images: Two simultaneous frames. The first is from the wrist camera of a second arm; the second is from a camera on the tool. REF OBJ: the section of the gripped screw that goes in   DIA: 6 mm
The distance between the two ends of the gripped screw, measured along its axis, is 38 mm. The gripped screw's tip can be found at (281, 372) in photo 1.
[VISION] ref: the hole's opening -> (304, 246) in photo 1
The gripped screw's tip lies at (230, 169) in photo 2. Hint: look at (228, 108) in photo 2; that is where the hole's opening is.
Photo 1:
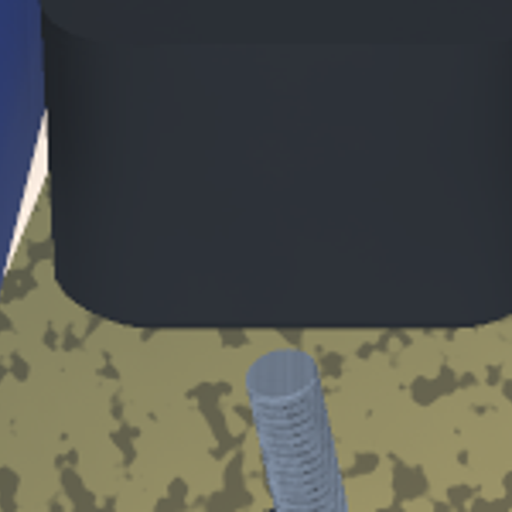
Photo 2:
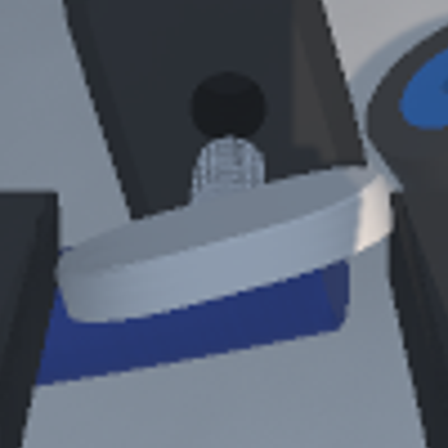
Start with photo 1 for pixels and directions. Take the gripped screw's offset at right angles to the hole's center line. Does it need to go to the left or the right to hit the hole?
right
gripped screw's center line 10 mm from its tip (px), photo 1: (303, 471)
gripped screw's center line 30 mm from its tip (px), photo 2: (223, 243)
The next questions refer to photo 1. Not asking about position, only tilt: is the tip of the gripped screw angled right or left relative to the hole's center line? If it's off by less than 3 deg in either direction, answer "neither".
left
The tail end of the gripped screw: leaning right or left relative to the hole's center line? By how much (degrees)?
right, 10 deg
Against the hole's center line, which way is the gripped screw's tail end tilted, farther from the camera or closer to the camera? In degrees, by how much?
farther, 2 deg
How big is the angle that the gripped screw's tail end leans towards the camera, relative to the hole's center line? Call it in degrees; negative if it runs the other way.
-2
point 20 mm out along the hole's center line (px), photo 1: (305, 456)
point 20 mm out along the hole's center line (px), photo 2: (228, 182)
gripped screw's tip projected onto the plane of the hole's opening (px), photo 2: (229, 127)
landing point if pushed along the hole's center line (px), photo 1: (279, 249)
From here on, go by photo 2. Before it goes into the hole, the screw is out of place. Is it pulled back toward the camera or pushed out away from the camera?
Pushed out
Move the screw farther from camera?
No
